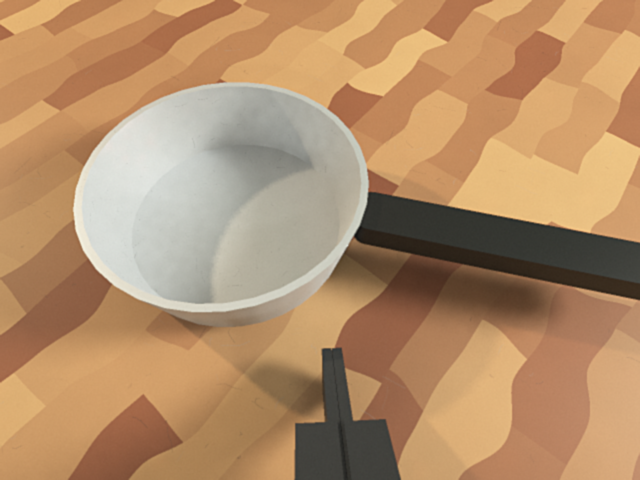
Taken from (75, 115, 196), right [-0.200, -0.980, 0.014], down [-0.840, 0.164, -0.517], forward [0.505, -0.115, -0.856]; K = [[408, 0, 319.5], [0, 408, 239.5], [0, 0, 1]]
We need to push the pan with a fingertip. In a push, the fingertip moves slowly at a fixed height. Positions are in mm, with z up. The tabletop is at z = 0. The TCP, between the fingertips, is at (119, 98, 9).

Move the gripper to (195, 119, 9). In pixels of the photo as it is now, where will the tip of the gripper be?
(263, 234)

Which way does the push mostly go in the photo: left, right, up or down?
up

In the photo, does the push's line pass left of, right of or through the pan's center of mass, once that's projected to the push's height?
Through it

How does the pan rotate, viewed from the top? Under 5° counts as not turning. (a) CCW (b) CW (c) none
c

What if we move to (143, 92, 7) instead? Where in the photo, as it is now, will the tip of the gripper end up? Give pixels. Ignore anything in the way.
(333, 317)
